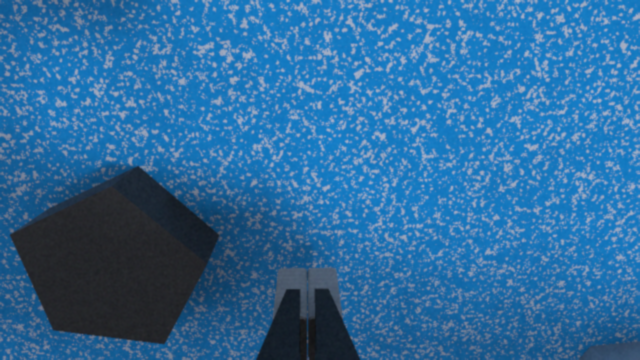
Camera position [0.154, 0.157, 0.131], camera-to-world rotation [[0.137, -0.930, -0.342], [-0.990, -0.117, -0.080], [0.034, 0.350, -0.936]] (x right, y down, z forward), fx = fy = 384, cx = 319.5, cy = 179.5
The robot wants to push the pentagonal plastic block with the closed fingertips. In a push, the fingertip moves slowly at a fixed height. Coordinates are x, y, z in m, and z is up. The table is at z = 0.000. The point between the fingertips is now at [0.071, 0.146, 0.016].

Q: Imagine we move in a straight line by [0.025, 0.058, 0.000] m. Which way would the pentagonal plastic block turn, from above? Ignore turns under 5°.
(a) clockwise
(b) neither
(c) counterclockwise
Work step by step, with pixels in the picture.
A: The push goes from [307, 288] to [141, 206].
In the picture, it goes mostly left.
The center of mass is at [123, 259]. Projected to the push's height, it's at [116, 268].
The push's line passes above the center of mass.
Pushing left, above the center of mass, turns it counterclockwise.
Answer: c
